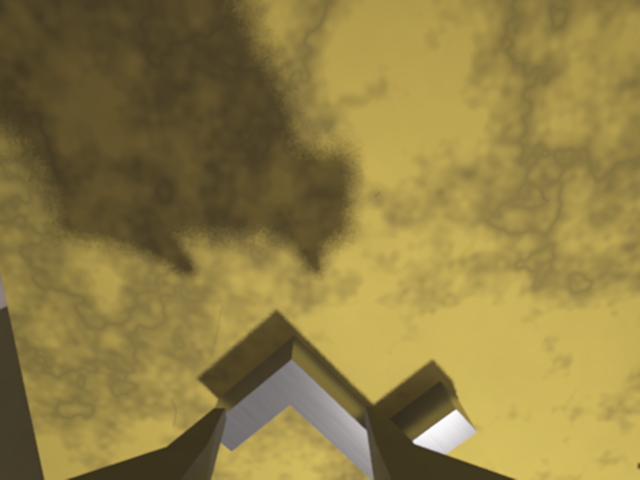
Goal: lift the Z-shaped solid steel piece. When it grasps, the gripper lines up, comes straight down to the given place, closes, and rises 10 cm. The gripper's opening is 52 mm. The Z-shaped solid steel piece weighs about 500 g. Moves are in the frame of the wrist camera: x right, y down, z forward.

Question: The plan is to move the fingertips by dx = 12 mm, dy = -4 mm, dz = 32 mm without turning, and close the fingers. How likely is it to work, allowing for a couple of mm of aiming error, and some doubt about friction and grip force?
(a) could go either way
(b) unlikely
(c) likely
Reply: b

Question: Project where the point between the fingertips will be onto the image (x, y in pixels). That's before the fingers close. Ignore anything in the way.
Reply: (326, 369)

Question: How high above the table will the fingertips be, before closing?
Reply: 21 mm

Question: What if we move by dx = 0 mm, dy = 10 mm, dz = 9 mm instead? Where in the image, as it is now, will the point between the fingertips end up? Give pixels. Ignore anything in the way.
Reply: (297, 426)

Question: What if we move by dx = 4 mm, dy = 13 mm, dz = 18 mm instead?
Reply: (308, 421)

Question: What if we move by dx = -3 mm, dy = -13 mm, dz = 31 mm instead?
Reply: (292, 352)
